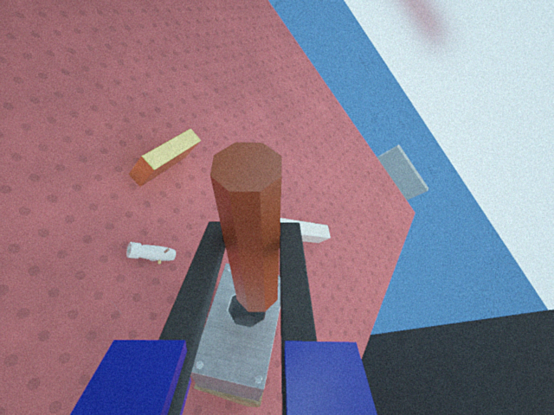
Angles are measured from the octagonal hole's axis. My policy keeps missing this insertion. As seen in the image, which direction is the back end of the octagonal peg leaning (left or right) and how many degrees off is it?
Left, 5 degrees
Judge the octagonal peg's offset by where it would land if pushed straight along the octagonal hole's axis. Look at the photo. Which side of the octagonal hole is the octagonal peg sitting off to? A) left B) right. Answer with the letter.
B
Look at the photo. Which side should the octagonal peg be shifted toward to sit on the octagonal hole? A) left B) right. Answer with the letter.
A
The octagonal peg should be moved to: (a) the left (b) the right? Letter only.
a
